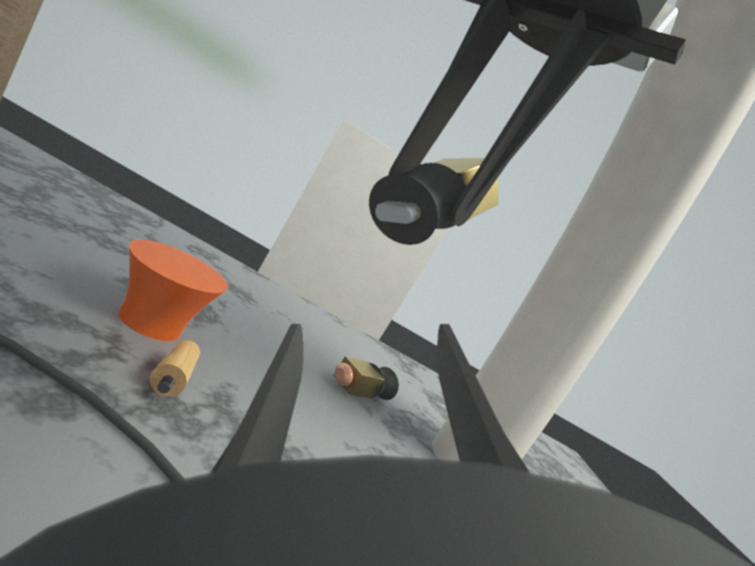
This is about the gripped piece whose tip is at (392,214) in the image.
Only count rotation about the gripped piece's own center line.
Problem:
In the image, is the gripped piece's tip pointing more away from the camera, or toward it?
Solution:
Toward

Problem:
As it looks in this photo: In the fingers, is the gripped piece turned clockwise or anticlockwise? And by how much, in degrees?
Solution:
23.4° anticlockwise

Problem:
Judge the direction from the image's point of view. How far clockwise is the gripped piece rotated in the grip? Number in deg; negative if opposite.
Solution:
-23.4
